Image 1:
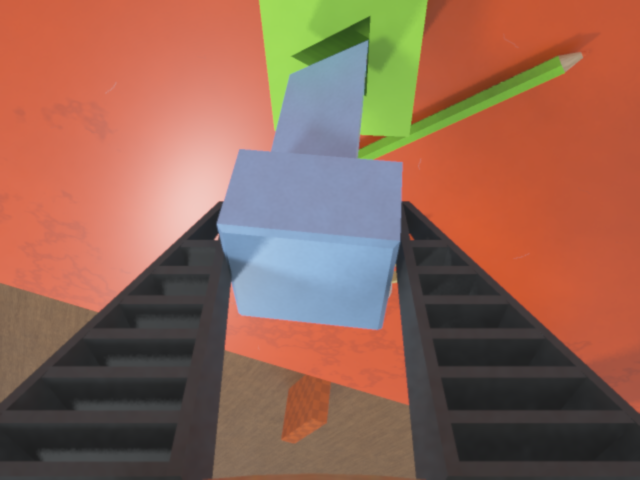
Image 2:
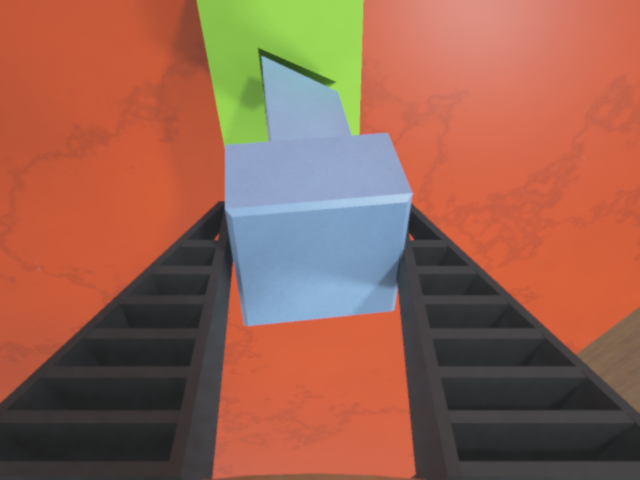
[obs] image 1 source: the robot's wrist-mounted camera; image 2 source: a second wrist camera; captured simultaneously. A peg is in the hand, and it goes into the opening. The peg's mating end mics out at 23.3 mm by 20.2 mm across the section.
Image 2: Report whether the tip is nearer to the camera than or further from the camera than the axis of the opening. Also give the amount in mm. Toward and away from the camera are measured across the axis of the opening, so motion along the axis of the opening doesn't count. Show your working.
Image 2: tip at (288, 92), opening at (287, 86)
Image 1: tip at (340, 75), opening at (342, 57)
Let g be the gap along the axis, d the offset away from image 2's camera, and s the offset to the right in image 2
s ≈ 0.2 mm
In image 2 it looks 1.7 mm out along the axis: 0.5 g + 0.87 d = 1.7
In image 1 it looks 4.4 mm out along the axis: 0.54 g - 0.83 d + 0.15 s = 4.4
Solving: g = 5.9 mm, d = -1.4 mm
So: Nearer, 1.4 mm
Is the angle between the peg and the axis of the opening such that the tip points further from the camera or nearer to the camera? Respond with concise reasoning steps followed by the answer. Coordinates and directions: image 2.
If it were straight, the peg would be seen about 30° from end-on
It's seen about 29° from end-on
Its tail end leans 30 - 29 = 1° nearer to the camera, so its tip points further from the camera
So: Further
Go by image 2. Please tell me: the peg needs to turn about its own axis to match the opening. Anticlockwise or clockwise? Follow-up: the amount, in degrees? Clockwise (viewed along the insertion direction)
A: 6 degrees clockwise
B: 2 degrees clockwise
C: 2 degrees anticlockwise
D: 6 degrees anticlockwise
C
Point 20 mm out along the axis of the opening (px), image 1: (335, 103)
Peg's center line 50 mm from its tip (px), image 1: (318, 219)
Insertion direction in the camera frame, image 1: [0.11, -0.77, 0.62]
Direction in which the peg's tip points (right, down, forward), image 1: [0.12, -0.79, 0.60]
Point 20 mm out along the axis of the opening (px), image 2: (293, 126)
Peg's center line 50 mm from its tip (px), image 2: (310, 211)
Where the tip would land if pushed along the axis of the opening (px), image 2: (287, 81)
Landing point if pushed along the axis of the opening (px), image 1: (341, 62)
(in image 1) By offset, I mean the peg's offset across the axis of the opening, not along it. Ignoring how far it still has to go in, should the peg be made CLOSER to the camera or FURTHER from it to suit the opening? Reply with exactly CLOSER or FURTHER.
CLOSER
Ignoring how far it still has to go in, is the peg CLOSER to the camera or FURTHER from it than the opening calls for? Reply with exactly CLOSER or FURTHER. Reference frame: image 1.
FURTHER
